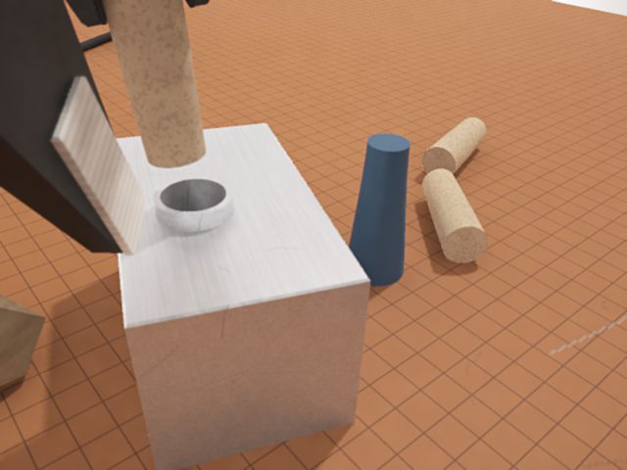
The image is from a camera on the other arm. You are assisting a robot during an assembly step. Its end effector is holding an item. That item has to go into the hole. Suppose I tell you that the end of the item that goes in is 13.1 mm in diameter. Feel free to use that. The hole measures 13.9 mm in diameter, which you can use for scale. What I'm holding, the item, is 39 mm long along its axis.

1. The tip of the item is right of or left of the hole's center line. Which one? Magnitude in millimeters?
2 mm left

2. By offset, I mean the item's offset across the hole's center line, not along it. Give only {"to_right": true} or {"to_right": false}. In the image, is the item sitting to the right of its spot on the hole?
{"to_right": false}

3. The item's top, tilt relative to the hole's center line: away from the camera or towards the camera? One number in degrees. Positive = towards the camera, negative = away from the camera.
-2

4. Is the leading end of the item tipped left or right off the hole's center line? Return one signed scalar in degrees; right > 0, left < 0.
5

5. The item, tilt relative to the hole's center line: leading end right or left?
Right

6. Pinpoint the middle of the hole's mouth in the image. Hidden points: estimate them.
(193, 194)

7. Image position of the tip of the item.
(177, 155)

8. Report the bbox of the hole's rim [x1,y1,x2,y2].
[159, 178, 226, 211]

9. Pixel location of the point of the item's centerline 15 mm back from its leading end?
(161, 82)

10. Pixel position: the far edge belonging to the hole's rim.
(191, 179)

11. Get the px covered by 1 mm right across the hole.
4.8

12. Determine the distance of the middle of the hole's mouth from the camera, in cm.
12.2 cm

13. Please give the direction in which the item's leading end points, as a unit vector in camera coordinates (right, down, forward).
[0.07, 0.83, 0.56]

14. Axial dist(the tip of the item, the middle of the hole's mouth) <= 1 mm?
No

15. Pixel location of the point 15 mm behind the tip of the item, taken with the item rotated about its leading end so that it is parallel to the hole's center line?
(168, 82)

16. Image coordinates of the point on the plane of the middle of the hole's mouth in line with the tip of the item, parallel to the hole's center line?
(181, 193)

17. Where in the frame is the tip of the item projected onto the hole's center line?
(189, 155)

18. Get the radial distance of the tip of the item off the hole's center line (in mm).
3
